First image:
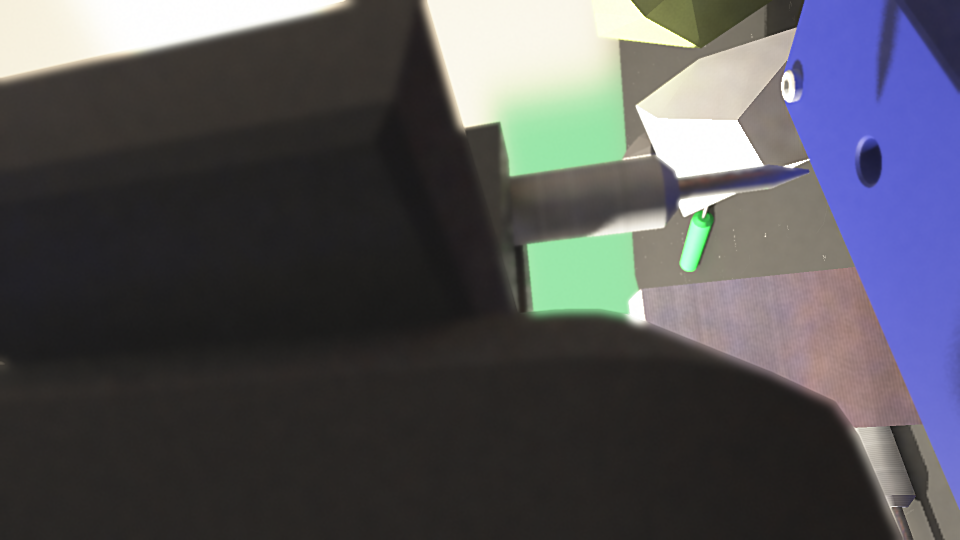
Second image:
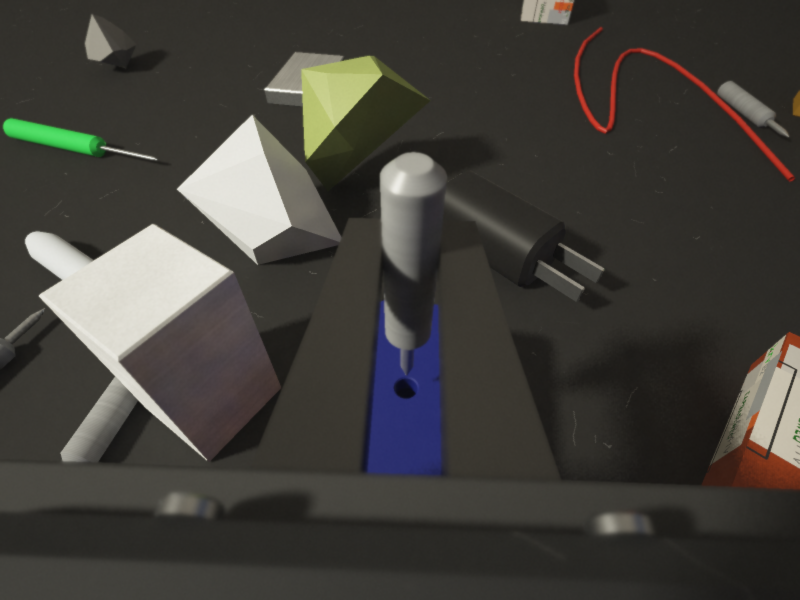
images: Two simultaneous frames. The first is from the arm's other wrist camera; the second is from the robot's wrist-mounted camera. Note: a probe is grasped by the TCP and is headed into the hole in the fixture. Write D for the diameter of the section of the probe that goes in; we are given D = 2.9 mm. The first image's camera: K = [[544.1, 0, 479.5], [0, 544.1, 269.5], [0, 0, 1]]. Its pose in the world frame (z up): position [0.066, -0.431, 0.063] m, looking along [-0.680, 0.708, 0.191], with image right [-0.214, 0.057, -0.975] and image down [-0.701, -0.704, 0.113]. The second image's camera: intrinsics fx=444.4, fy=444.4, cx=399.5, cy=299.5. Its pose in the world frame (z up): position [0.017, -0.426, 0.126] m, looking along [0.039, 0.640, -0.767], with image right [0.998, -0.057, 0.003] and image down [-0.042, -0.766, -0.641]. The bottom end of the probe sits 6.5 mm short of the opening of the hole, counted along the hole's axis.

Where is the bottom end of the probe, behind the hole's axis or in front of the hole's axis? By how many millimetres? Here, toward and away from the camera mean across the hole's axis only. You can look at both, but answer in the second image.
0 mm

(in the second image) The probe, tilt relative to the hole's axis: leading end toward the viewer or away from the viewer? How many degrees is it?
0°
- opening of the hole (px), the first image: [867, 161]
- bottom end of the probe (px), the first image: [808, 171]
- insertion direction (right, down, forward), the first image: [0.98, -0.11, -0.19]
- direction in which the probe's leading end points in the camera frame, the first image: [0.98, -0.11, -0.19]
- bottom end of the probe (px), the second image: [406, 374]
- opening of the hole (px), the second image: [406, 387]
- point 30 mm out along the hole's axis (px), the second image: [408, 310]
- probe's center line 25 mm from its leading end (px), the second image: [409, 306]
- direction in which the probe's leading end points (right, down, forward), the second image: [-0.01, 0.64, 0.77]
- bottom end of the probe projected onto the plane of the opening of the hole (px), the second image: [406, 388]
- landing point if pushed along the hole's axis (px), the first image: [868, 163]
